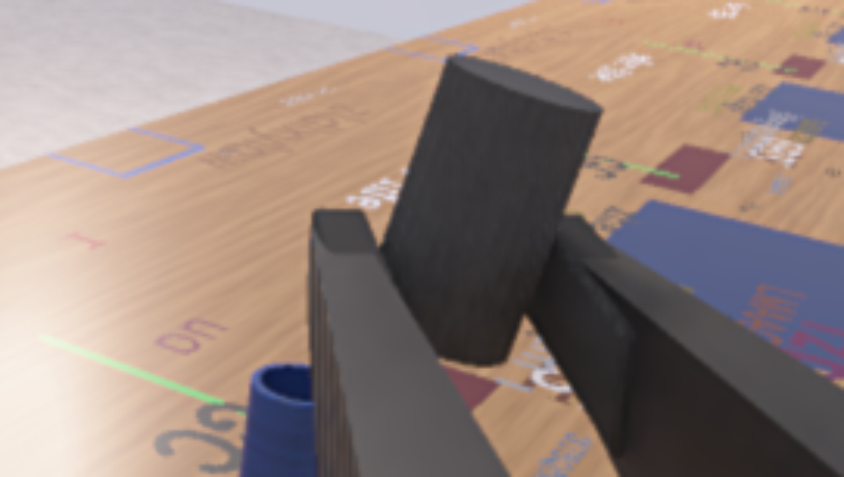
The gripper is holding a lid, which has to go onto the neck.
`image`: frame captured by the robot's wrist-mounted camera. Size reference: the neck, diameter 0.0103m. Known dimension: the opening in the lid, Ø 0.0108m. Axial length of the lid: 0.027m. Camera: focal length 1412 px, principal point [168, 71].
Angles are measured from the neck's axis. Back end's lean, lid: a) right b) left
a
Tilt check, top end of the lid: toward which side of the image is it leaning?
Right
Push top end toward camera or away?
toward
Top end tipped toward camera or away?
away
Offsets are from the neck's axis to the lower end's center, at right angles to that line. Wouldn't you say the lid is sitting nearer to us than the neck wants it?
No
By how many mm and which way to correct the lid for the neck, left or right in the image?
12.6 mm left
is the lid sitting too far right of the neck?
yes
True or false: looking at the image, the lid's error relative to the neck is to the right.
True
